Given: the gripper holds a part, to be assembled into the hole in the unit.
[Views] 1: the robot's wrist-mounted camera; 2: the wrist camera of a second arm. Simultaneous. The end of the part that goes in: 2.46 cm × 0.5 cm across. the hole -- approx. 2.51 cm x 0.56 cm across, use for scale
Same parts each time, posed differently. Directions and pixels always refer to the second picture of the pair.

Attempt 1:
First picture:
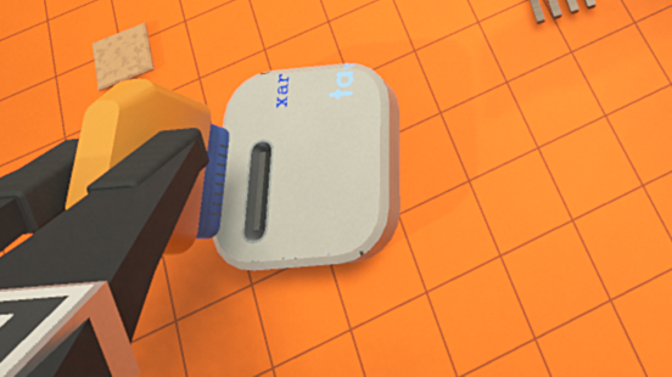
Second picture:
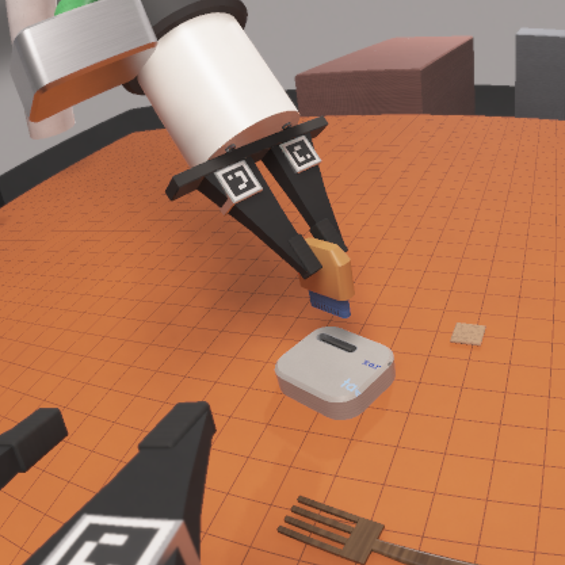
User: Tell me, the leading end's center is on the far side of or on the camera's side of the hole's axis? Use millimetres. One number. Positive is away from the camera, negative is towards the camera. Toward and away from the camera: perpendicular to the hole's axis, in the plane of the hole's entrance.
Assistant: 0.0
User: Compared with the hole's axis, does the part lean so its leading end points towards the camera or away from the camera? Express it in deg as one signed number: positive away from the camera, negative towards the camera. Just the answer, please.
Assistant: 0
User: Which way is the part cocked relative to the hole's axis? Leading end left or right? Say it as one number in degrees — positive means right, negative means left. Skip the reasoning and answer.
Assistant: 0
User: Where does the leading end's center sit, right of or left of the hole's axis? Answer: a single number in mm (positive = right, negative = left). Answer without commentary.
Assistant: 0.0
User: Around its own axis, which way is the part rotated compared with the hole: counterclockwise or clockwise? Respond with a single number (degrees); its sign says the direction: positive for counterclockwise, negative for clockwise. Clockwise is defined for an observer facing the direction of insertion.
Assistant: 0
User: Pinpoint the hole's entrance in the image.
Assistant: x=336, y=342

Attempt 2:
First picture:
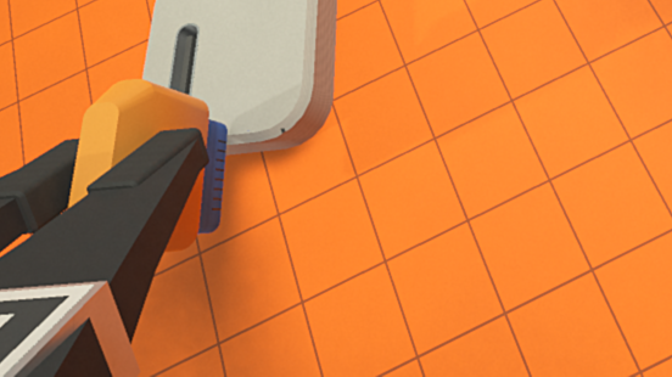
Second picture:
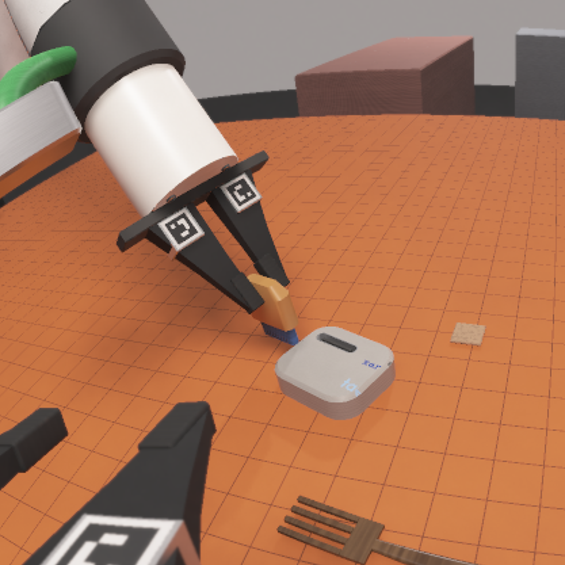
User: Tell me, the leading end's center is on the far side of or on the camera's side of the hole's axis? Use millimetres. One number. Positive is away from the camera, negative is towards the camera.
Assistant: 12.7
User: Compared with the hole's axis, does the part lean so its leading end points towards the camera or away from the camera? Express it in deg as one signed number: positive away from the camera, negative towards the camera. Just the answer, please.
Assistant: 1
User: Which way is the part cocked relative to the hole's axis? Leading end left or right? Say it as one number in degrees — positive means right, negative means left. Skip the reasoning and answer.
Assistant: 6
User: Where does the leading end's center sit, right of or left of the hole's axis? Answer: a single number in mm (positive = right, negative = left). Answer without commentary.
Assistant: -27.2
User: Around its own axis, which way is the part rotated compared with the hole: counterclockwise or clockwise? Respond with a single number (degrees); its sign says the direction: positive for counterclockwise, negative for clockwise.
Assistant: 0
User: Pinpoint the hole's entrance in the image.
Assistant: x=336, y=342

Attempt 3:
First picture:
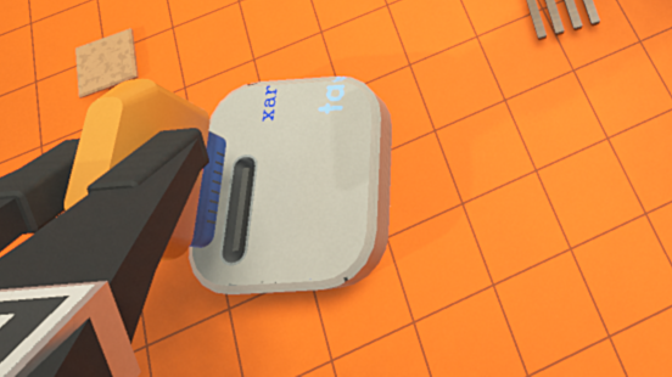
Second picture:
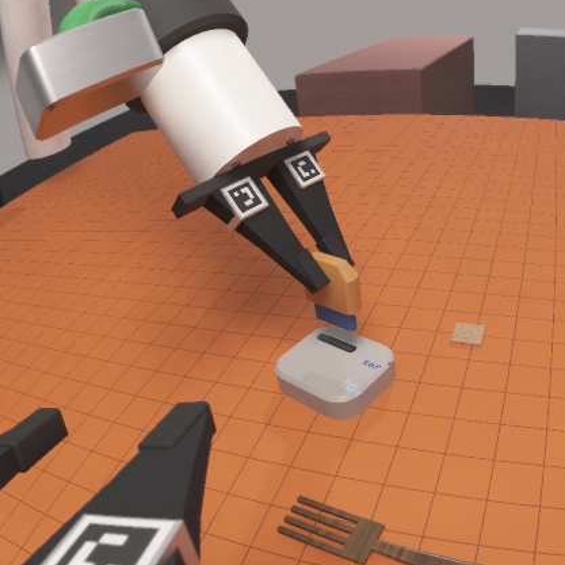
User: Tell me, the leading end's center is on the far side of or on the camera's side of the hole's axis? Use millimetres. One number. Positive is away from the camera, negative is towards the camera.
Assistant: -2.0
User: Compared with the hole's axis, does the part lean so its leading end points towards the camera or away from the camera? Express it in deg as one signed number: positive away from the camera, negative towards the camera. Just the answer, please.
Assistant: 2
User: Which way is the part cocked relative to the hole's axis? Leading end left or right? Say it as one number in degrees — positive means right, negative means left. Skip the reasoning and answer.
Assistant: -1
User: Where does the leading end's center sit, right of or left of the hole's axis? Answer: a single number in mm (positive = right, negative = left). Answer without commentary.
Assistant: 1.8
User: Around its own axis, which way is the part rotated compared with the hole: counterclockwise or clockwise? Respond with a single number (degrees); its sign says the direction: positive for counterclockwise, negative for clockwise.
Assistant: 2
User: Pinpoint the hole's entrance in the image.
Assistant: x=336, y=342

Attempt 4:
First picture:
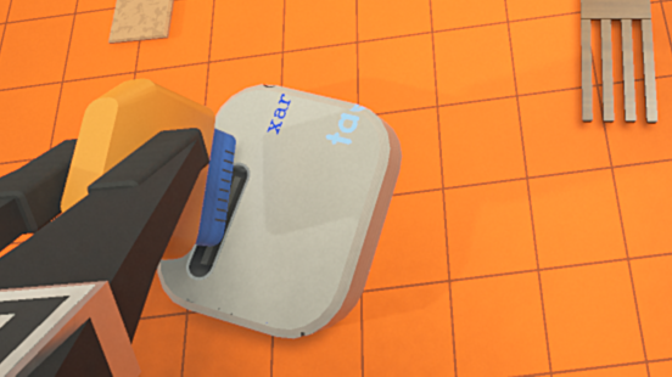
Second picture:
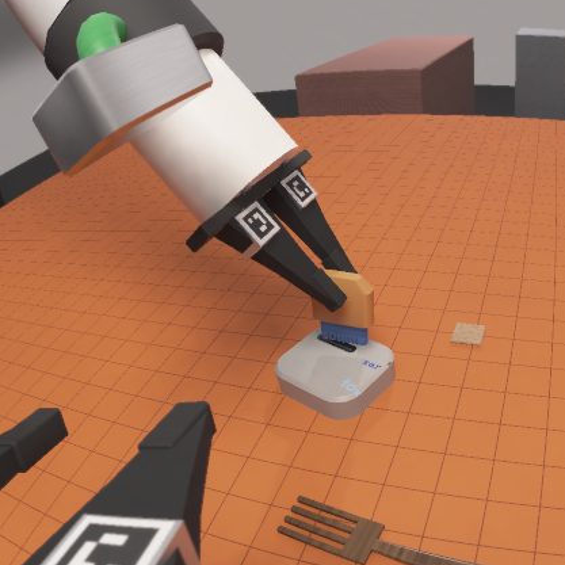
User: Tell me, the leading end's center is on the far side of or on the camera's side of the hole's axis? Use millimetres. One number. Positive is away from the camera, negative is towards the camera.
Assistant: -5.1
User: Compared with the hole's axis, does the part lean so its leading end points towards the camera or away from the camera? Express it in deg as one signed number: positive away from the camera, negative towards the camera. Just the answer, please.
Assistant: -1
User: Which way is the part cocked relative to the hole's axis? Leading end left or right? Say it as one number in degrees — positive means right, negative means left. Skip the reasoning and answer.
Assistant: -5
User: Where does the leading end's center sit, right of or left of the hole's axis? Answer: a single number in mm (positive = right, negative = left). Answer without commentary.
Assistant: 4.4
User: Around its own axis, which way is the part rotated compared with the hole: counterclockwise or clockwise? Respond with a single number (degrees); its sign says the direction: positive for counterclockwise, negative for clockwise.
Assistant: 18
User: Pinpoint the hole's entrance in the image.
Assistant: x=336, y=342
